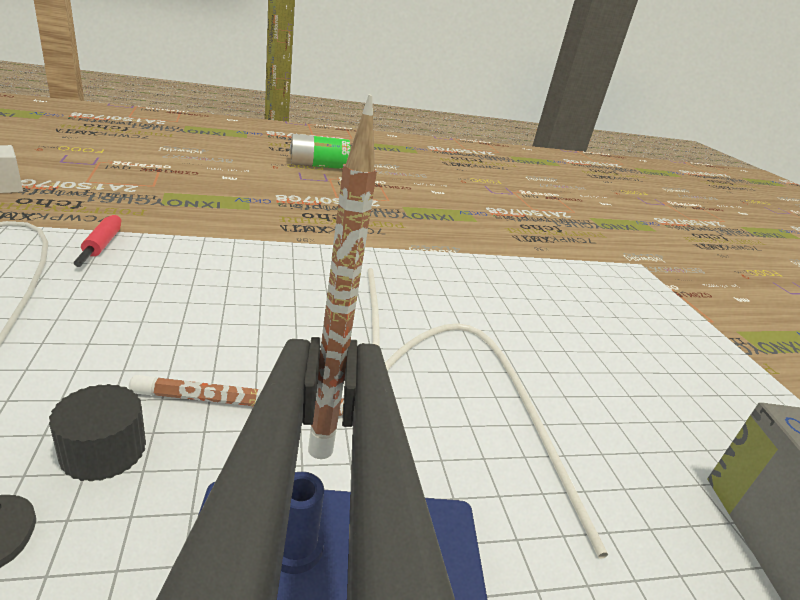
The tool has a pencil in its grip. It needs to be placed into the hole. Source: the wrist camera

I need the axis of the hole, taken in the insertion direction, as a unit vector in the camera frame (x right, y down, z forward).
[-0.16, 0.84, 0.51]

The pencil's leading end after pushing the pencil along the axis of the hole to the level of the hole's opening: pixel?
x=318, y=465

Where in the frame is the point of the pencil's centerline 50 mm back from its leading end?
x=341, y=301

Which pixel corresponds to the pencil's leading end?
x=320, y=452

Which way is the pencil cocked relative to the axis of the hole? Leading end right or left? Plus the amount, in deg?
left, 1°

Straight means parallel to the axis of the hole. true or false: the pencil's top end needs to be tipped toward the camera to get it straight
true

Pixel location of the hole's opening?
x=301, y=488

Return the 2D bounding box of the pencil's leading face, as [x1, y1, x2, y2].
[311, 445, 329, 459]

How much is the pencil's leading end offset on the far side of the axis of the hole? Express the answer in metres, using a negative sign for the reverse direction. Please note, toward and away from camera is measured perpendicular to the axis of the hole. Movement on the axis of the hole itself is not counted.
+0.0084

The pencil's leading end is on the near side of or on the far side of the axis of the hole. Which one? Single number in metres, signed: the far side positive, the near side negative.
+0.0084

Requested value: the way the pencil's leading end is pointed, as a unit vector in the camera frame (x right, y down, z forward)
[-0.17, 0.86, 0.48]
